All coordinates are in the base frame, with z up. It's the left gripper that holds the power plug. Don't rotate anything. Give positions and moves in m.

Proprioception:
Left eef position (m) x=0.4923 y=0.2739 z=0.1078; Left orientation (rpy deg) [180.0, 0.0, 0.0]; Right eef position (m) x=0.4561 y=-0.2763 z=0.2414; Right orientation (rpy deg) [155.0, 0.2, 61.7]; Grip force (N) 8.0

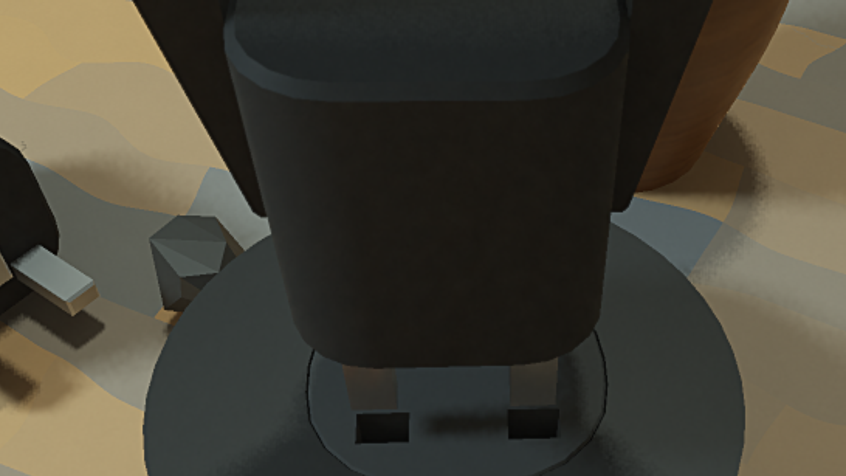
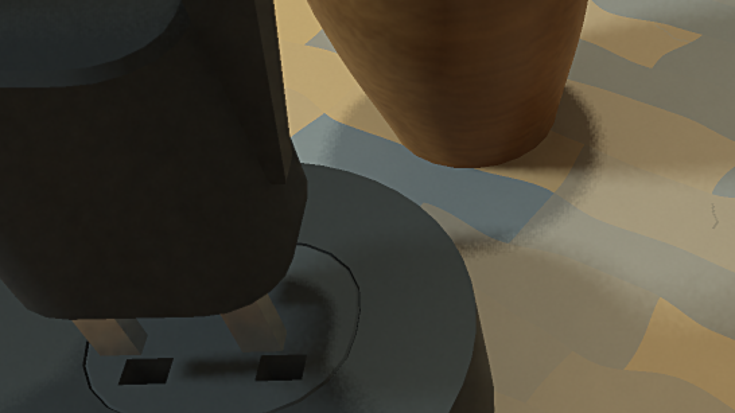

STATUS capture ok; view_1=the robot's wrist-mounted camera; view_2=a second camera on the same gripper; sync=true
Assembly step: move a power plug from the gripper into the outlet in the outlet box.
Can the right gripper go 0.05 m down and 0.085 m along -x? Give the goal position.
x=0.3711 y=-0.2763 z=0.1914
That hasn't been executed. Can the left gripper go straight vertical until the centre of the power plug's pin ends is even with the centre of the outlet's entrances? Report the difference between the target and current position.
x=0.0000 y=0.0000 z=-0.0066
